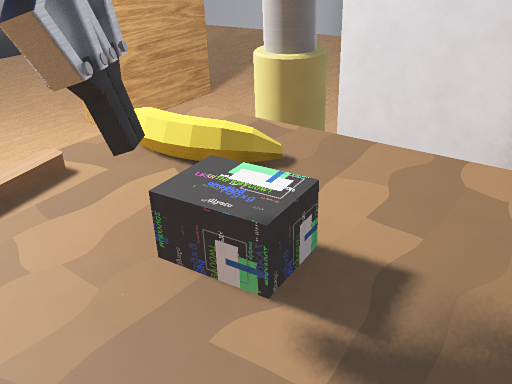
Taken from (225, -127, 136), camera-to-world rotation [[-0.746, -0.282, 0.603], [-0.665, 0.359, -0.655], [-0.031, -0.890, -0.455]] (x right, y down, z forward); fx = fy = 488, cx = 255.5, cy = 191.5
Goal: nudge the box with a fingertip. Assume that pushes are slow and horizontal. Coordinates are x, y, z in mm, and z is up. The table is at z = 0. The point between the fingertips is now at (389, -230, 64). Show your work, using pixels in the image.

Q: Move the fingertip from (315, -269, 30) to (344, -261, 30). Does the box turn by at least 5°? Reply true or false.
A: Center of mass: (236, 219)
Path: (332, 236) to (264, 220)
Looking along the push, its line passes 14 mm left of the center of mass.
Pushing on the left turns it clockwise.
Answer: true
